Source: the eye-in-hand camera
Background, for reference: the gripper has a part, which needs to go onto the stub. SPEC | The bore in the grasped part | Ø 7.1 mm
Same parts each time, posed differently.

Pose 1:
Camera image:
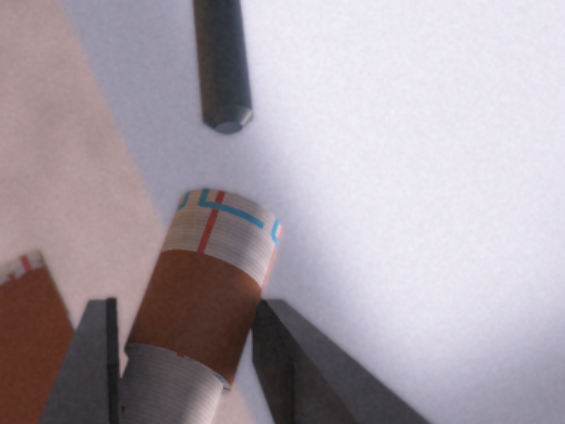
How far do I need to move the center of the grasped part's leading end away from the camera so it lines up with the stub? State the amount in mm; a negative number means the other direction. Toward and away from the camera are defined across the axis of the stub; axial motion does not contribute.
-3.3
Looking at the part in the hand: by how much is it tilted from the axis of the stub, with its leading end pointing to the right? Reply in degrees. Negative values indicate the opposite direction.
22
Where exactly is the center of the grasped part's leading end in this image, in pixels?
(230, 214)

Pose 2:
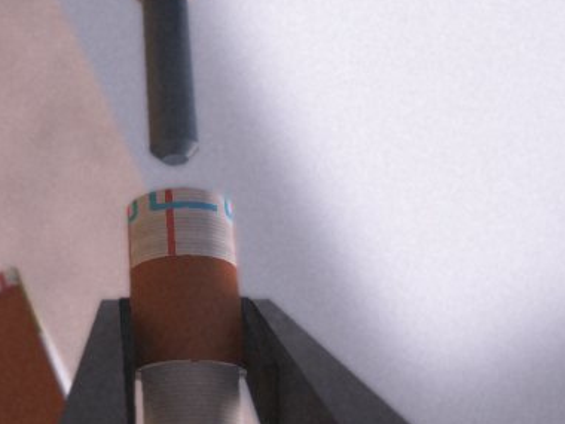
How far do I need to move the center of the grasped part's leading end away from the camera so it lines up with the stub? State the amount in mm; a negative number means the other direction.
0.0
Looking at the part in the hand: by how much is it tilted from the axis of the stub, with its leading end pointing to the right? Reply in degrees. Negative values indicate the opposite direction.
0
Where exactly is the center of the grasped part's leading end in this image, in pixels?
(178, 207)

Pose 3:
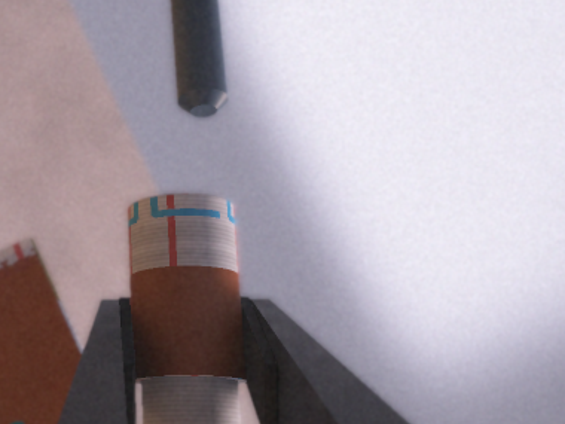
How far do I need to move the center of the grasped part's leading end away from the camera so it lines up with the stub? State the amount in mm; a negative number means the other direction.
-0.9
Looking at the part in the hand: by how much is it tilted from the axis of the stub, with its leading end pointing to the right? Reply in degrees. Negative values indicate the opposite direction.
1
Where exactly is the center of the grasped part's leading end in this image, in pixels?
(180, 206)

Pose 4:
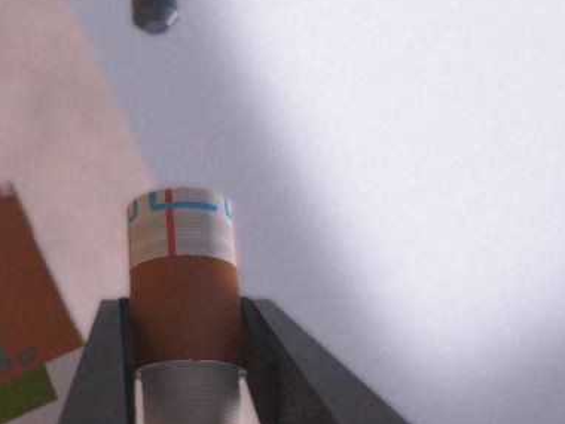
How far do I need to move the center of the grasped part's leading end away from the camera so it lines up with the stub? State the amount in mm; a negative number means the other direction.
-0.5
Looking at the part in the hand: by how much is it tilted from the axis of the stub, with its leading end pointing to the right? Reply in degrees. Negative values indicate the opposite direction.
0
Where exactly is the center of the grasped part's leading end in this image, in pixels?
(178, 207)

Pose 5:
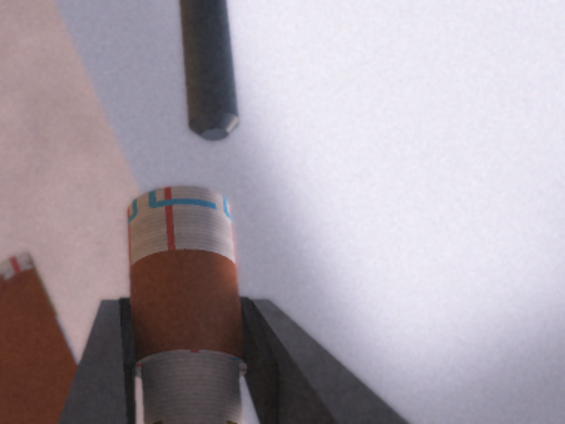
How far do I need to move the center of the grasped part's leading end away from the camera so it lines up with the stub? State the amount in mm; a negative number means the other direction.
-3.2
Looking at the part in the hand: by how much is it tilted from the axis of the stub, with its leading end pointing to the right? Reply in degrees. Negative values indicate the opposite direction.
0
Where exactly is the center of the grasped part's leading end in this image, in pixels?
(177, 209)

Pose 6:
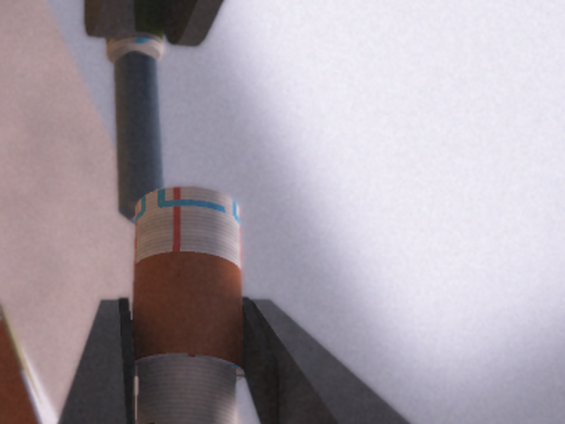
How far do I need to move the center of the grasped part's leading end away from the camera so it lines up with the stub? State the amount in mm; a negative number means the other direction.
7.2
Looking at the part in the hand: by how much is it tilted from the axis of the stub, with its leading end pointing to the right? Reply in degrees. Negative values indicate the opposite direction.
4
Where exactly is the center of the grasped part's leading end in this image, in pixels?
(187, 208)

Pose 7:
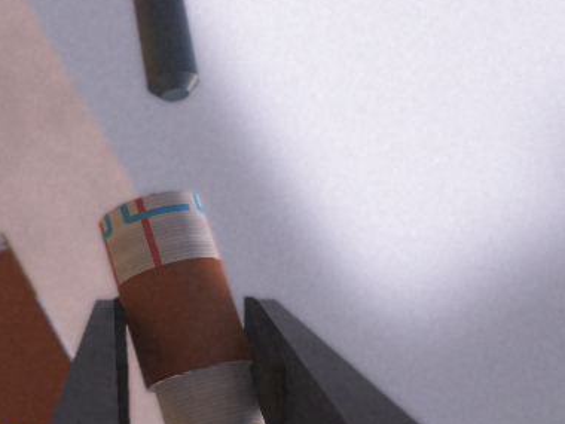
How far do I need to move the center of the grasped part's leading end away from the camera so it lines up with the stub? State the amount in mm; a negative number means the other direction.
-7.7
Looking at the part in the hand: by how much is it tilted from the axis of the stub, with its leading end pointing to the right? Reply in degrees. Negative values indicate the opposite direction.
-8
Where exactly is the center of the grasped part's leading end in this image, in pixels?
(147, 210)

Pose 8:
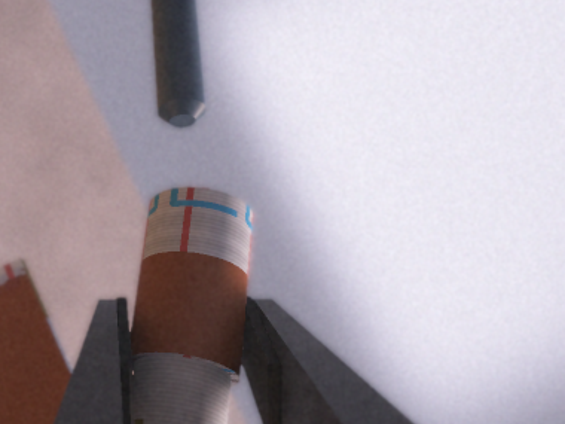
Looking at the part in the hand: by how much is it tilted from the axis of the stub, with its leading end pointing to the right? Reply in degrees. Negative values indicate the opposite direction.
10
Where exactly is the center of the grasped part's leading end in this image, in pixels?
(200, 209)
